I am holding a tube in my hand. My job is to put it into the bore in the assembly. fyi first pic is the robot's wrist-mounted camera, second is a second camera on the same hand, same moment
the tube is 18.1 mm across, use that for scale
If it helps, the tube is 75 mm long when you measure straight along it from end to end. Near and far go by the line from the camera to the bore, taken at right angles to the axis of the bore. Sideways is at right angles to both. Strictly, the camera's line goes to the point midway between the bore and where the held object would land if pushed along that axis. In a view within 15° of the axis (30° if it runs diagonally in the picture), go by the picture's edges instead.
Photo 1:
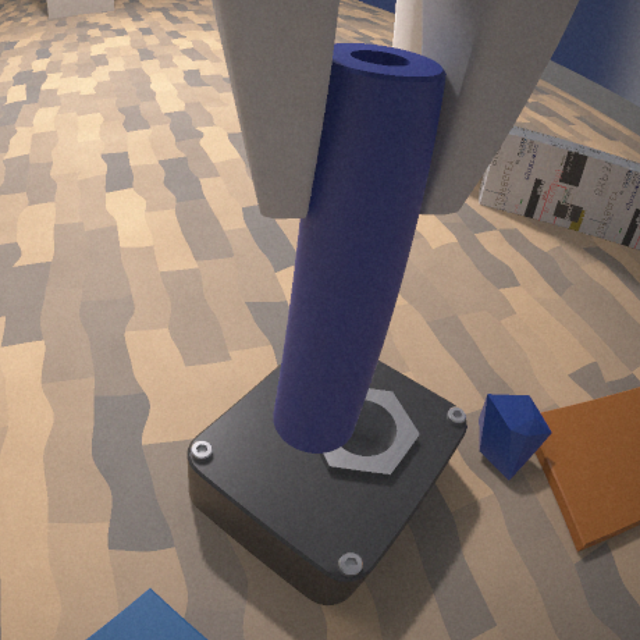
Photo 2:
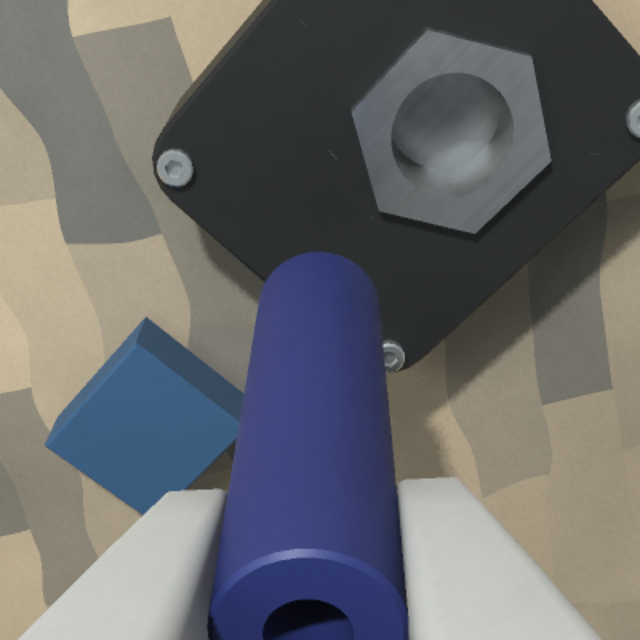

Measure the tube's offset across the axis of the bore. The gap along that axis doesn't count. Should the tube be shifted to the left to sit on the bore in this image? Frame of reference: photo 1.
No
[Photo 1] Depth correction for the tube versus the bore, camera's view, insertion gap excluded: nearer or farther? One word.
farther
